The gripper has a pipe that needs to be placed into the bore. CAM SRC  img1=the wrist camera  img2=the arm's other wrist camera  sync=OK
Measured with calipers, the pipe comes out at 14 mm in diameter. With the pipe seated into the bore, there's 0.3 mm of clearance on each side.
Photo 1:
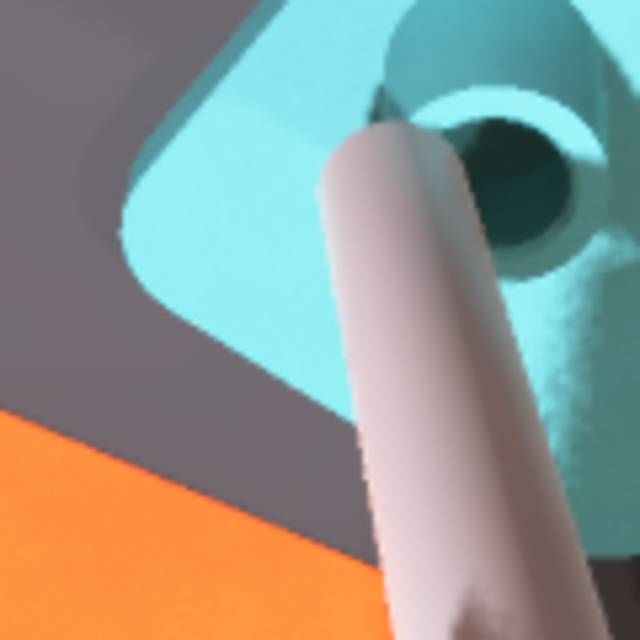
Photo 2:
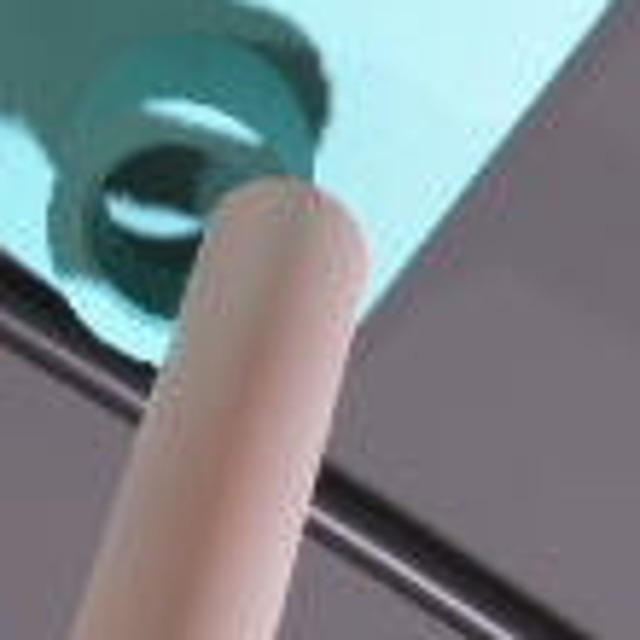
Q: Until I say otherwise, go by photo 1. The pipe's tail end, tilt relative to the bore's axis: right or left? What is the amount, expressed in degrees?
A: right, 7°
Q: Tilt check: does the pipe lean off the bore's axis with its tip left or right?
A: left
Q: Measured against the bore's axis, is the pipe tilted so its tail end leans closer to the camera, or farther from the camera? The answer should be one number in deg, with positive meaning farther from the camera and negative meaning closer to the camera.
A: -12
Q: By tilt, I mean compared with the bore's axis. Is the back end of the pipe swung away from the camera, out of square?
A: No
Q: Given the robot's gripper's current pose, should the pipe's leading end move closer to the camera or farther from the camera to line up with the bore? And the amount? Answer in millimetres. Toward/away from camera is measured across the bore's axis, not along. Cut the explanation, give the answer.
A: farther, 1 mm
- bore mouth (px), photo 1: (494, 190)
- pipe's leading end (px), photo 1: (392, 193)
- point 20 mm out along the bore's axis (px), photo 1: (494, 318)
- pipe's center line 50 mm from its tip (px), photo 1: (452, 438)
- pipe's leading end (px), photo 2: (286, 256)
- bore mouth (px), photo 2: (175, 238)
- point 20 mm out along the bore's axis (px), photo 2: (154, 323)
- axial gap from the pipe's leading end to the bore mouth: 2 mm
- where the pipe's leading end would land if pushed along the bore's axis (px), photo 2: (287, 248)
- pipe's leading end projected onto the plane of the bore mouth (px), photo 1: (393, 182)
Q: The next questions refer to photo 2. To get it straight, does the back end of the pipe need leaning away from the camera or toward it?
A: Toward the camera
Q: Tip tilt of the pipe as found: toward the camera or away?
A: As found, the tip is tilted 13° toward the camera.
